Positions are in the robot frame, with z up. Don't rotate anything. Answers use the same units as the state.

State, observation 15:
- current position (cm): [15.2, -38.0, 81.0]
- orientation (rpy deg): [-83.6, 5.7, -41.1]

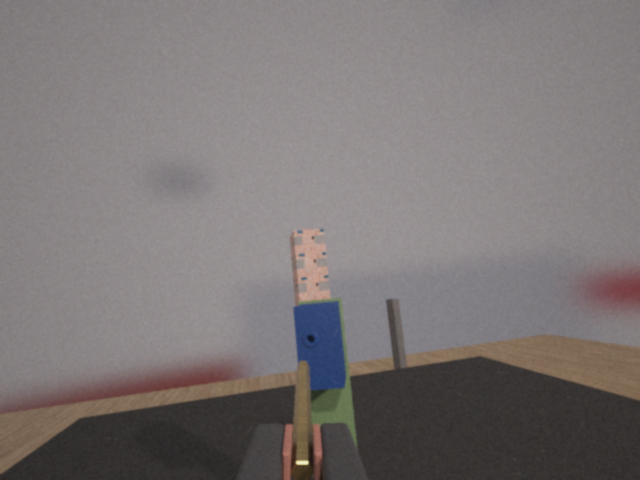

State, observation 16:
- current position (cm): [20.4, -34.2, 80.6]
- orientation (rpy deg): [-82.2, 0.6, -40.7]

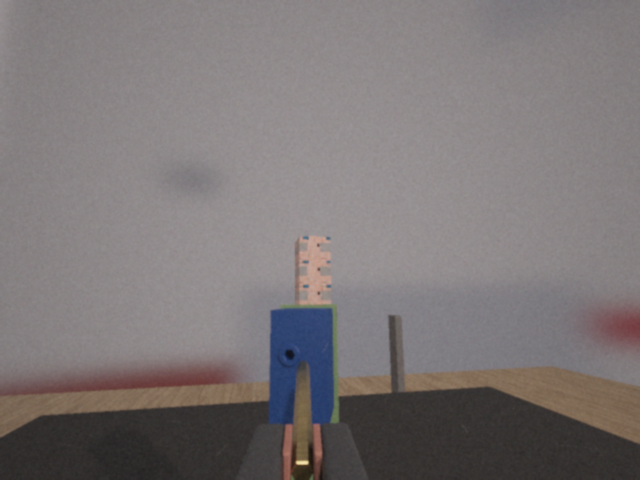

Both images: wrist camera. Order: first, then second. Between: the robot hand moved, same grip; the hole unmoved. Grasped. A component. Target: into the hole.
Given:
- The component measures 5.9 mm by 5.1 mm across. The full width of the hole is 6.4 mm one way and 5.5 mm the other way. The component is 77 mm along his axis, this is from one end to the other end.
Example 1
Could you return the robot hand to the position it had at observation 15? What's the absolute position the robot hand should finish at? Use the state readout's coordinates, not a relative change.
[15.2, -38.0, 81.0]
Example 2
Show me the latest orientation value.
[-82.2, 0.6, -40.7]
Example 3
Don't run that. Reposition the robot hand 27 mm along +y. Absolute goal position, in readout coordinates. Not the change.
[20.4, -31.5, 80.6]
